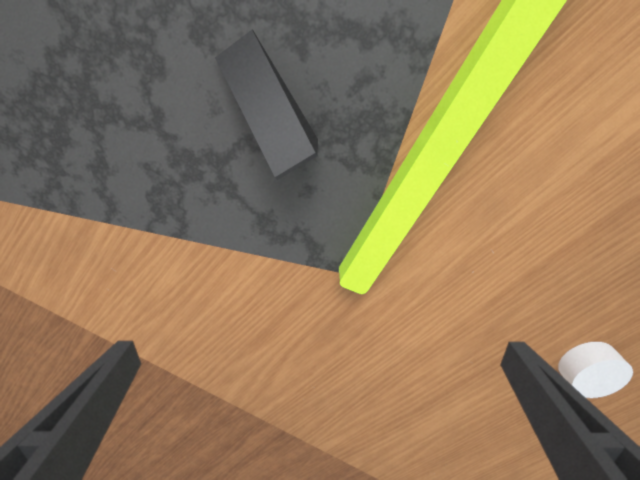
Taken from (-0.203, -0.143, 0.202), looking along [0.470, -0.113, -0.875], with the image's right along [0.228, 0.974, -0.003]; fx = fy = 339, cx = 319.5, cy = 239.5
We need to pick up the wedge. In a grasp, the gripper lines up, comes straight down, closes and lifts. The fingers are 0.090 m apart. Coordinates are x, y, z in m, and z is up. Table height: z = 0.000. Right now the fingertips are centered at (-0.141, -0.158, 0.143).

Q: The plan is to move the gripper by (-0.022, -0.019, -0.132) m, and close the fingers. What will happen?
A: It's held firmly, and lifts cleanly.

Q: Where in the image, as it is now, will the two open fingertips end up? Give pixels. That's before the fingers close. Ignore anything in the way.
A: (198, 148) and (358, 148)
